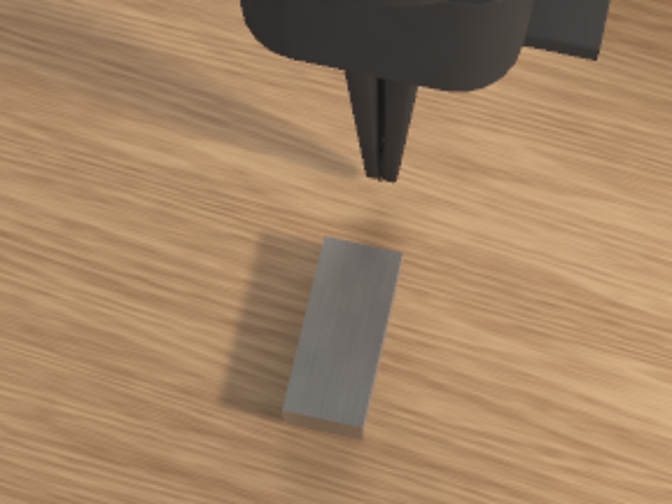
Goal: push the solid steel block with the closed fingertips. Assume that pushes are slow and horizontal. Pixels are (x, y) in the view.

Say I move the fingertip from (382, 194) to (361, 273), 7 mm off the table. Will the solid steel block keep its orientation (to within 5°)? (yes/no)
yes
